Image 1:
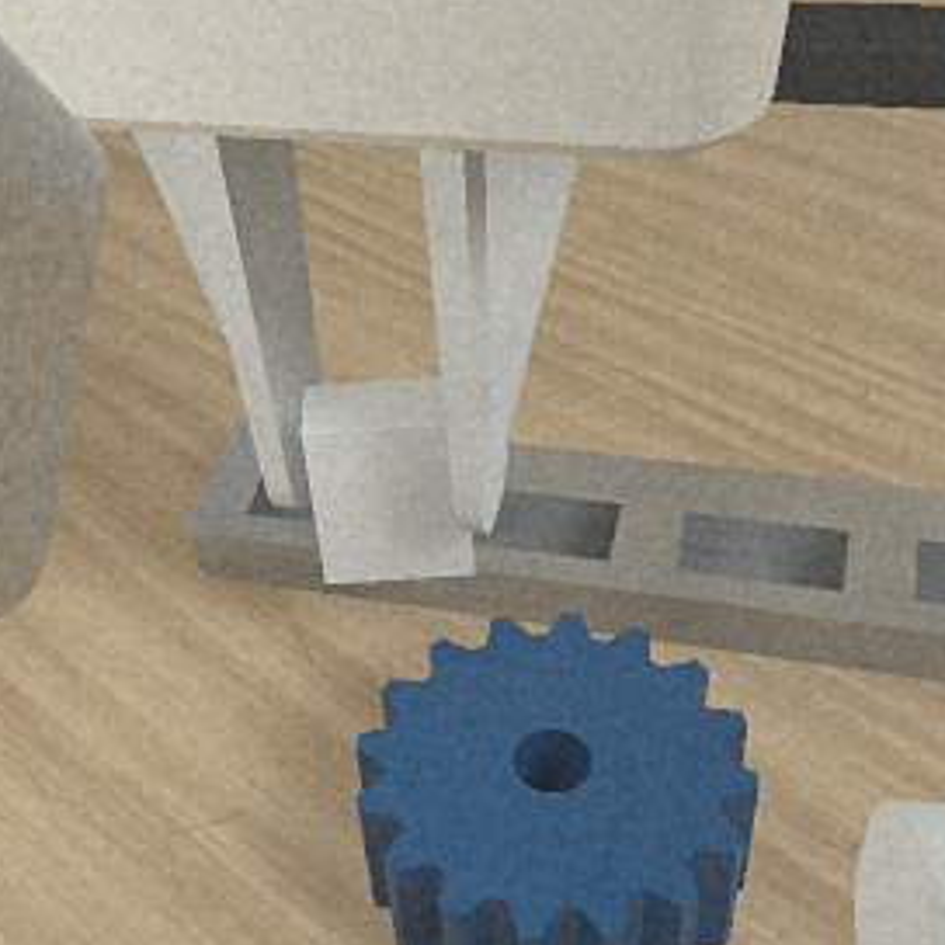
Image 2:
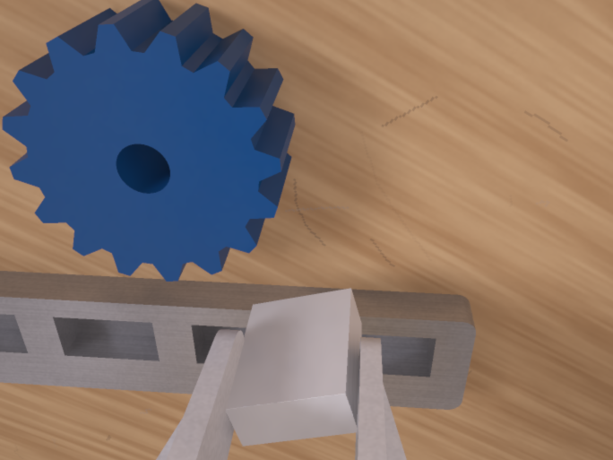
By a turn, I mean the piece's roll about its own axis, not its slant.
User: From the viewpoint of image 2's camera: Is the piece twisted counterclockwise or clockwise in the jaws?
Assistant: Counterclockwise
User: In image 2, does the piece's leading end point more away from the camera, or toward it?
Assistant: Away
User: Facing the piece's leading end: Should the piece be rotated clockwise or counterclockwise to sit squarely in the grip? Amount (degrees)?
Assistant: Counterclockwise, 16°
